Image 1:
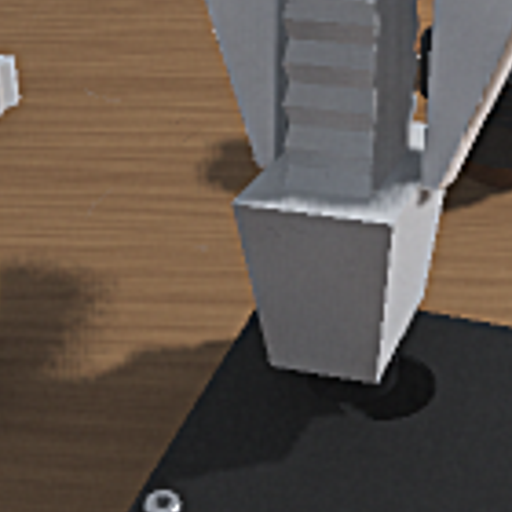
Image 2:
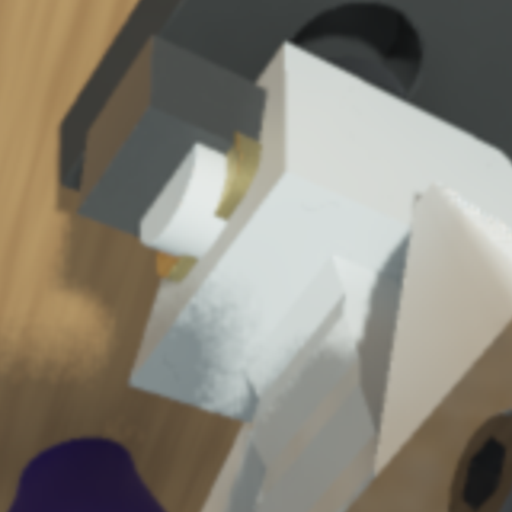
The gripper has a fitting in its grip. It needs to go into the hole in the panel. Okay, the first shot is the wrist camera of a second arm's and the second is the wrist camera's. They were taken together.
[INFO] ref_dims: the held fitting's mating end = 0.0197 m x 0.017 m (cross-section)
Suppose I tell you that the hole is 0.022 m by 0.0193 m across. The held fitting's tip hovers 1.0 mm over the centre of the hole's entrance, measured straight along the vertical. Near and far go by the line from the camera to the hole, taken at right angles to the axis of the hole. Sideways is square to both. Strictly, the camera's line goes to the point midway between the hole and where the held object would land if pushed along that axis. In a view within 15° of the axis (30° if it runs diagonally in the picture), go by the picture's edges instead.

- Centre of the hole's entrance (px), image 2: (353, 69)
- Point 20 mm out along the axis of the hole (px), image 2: (401, 164)
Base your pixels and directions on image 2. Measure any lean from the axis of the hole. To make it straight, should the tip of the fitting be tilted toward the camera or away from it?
The tip should be tilted 4° toward the camera.
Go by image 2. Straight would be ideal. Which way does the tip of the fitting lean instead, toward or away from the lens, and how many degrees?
Away from the lens, 4°
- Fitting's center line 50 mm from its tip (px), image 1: (354, 116)
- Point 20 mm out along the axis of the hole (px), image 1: (383, 293)
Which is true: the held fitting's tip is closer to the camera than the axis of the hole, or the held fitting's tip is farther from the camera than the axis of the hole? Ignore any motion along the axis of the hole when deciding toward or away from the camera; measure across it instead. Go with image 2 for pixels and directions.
Farther
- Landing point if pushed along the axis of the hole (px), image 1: (350, 383)
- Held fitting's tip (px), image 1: (350, 378)
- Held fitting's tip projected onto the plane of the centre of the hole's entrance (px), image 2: (339, 105)
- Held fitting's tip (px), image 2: (341, 109)
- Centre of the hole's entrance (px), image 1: (381, 383)
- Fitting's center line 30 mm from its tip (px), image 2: (386, 268)
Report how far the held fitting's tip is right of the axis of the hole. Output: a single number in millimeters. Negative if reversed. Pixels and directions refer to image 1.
-5.6
